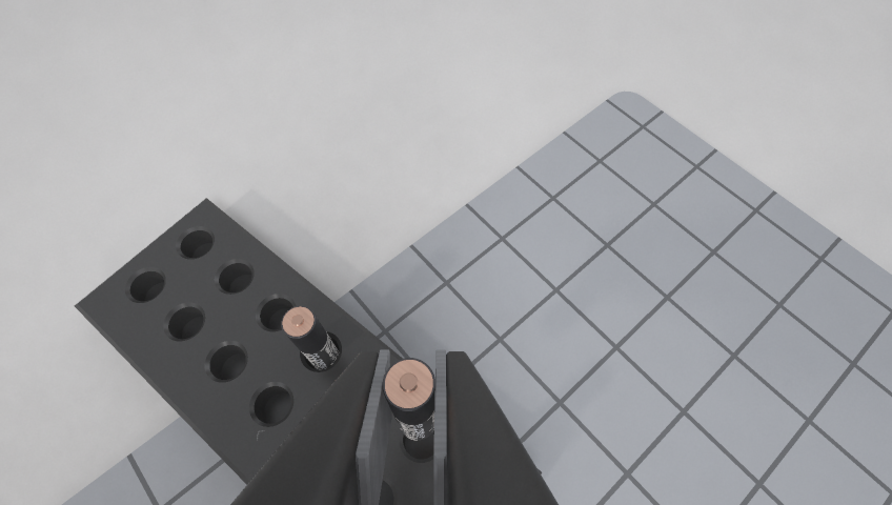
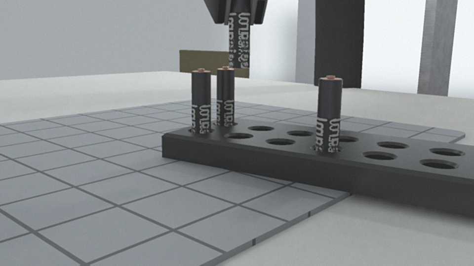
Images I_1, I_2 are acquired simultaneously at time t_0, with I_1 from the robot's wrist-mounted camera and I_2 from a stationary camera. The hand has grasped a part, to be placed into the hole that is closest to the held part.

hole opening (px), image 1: [421, 438]
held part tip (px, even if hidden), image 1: [417, 420]
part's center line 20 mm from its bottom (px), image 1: [414, 406]
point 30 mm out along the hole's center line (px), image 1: [417, 424]
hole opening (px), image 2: [238, 135]
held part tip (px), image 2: [239, 68]
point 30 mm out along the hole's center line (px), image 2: [239, 77]
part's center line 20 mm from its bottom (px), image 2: [239, 27]
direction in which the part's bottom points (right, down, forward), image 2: [0.00, 0.98, 0.21]
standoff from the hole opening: 3.5 cm
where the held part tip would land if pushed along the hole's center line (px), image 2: [238, 136]
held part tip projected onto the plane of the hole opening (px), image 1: [422, 437]
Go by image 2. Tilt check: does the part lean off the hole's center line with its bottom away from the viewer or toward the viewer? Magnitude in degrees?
0°
